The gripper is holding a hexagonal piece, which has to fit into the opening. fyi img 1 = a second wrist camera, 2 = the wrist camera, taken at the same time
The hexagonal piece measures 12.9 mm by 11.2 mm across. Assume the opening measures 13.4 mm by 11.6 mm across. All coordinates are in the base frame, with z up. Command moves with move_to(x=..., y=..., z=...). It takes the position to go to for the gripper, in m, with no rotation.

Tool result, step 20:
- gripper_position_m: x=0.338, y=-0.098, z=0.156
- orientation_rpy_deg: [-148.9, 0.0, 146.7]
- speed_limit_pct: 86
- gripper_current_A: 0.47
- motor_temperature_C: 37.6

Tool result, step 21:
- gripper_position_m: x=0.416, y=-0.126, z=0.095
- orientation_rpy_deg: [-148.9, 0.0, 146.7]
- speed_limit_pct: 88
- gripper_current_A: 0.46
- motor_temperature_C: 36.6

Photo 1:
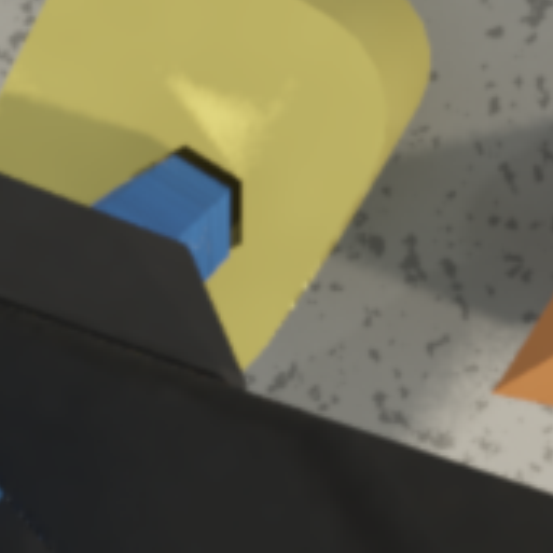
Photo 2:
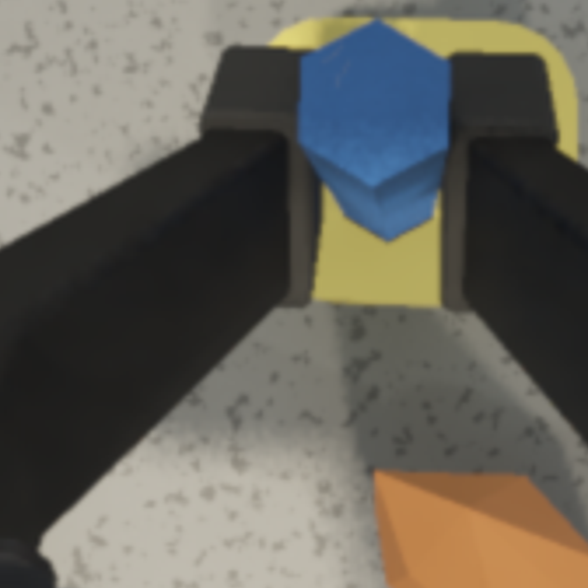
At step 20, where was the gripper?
x=0.338, y=-0.098, z=0.156

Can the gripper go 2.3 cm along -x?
move_to(x=0.393, y=-0.126, z=0.095)

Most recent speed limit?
88%
